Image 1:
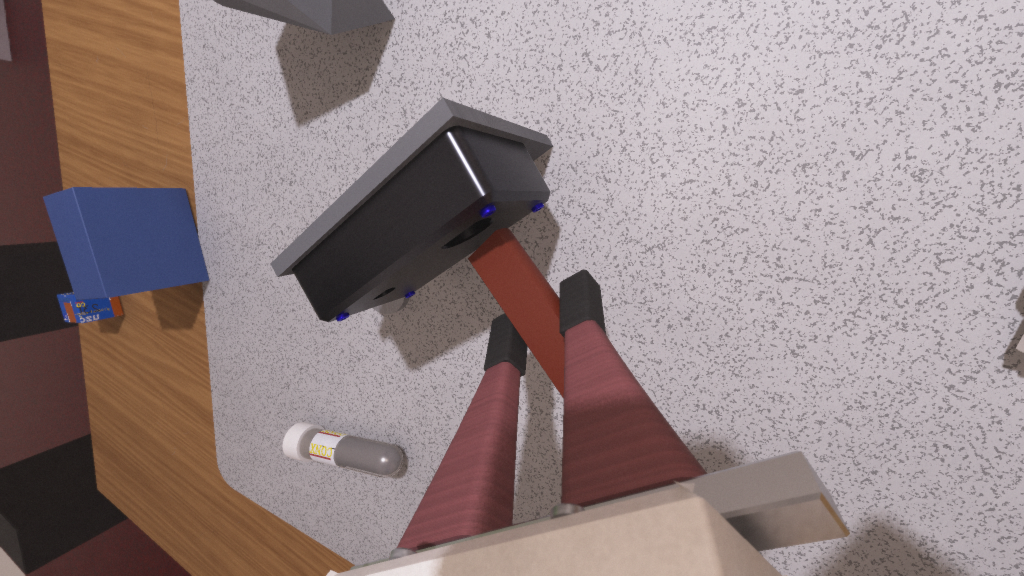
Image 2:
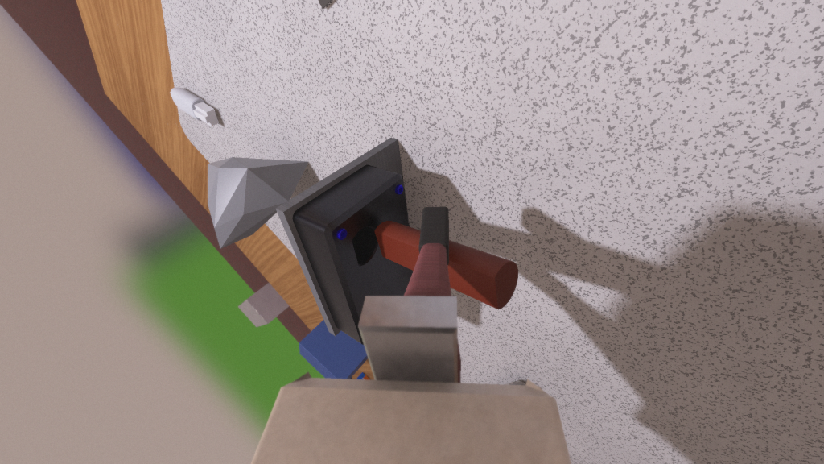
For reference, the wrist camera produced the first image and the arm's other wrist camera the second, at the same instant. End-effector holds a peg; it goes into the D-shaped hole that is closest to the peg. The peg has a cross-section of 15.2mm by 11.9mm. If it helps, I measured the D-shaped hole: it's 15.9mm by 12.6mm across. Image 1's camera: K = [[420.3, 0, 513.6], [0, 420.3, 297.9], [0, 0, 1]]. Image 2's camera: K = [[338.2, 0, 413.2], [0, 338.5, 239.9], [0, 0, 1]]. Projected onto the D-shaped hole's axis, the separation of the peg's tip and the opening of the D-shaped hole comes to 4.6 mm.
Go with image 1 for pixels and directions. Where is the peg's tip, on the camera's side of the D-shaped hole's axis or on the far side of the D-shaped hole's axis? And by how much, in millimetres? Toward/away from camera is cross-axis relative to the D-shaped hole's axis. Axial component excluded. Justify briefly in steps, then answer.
Image 1: tip at (489, 244), D-shaped hole at (467, 233)
Image 2: tip at (386, 238), D-shaped hole at (364, 246)
Let g be the gap along the axis, d the offset away from image 1's camera, and s the offset to the right in image 1
s ≈ 3.8 mm
In image 1 it looks 5.9 mm out along the axis: 0.98 g + 0.2 d = 5.9
In image 2 it looks -6.5 mm across the axis (down is positive): -0.42 d - 0.91 s = -6.5
Solving: g = 4.5 mm, d = 7.2 mm
Answer: Far side, 7.2 mm
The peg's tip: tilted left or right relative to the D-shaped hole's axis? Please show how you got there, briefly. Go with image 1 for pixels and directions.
Tip at (489, 244)
30 mm back along its center line: (547, 327)
If it were straight, that would be at (539, 333)
The difference has a component of 9.4 px right
At about 3.46 px/mm, that's 9.4 / 3.46 = 2.7 mm
Its tail end leans asin(2.7 / 30) = 5° that way, so its tip points left
Answer: Left
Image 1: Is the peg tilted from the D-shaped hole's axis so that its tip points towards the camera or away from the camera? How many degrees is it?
Away, 11 deg
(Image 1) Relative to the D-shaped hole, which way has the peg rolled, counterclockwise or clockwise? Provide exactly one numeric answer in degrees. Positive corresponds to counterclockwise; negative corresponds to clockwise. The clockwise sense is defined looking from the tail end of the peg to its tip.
-1
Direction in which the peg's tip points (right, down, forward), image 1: [-0.56, -0.80, 0.21]
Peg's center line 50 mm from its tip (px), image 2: (490, 279)
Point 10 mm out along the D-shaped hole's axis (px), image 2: (383, 255)
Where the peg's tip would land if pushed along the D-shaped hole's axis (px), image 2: (378, 235)
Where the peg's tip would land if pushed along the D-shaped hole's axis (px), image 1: (481, 231)
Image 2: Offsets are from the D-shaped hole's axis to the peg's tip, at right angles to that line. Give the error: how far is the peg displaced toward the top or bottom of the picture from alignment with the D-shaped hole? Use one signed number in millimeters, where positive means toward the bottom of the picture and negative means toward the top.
-6.4 mm
